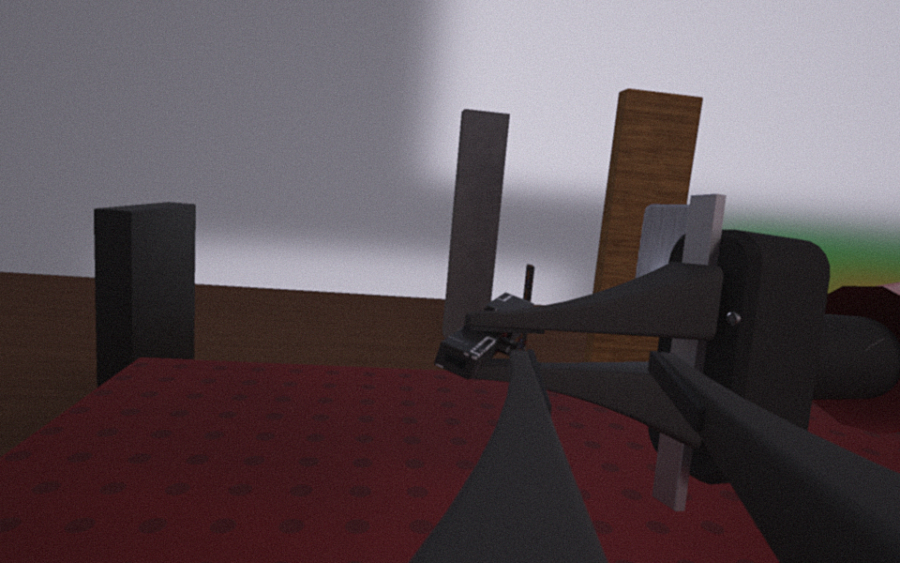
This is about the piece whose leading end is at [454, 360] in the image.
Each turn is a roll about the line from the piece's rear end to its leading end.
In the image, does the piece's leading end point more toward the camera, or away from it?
Toward
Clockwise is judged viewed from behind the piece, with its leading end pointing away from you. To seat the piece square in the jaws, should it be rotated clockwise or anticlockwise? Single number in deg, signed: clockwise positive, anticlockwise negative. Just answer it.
14
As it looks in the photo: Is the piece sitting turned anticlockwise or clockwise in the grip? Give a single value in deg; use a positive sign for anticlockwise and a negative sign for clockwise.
-14
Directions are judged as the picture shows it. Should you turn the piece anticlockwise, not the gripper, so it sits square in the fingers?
Yes
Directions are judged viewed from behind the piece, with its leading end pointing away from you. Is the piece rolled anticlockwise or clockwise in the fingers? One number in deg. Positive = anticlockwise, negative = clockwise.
14
